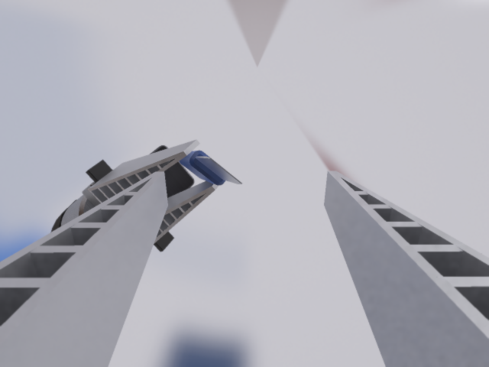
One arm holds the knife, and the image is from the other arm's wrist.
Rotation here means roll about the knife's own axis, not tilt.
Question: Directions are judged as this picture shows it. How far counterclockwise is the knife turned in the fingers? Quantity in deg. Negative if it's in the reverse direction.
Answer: +13
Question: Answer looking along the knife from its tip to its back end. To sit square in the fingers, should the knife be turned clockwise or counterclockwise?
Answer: clockwise
